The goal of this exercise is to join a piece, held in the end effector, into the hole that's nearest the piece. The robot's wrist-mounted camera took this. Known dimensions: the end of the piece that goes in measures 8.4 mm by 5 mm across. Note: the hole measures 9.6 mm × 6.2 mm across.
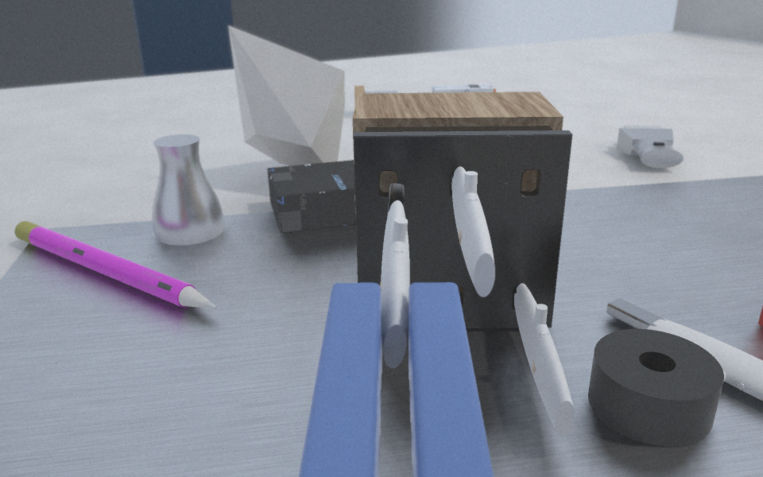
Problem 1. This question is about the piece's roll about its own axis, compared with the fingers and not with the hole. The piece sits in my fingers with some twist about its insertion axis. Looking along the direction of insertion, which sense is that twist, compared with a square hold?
Clockwise
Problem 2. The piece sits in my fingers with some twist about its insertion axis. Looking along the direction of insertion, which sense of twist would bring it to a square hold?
Counterclockwise
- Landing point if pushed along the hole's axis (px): [396, 193]
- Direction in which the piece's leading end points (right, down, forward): [0.02, -0.46, 0.89]
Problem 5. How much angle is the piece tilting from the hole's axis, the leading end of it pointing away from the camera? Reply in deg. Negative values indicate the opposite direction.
-3
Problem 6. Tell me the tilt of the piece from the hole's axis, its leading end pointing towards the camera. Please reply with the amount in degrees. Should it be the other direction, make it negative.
3
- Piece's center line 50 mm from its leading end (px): [395, 266]
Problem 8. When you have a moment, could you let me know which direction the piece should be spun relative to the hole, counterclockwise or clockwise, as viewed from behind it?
Counterclockwise
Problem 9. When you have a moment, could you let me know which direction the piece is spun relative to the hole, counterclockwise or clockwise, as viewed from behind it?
Clockwise
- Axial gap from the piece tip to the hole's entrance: 0 mm
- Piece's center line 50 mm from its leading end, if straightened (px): [396, 258]
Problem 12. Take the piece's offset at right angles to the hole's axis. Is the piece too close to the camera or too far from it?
Too far
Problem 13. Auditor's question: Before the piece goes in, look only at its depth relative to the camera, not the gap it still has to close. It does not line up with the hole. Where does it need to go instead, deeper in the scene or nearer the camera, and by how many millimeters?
Nearer the camera, 3 mm
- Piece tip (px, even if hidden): [396, 194]
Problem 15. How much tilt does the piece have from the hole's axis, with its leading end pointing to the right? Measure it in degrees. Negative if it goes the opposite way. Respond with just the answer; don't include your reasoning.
0
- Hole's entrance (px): [388, 184]
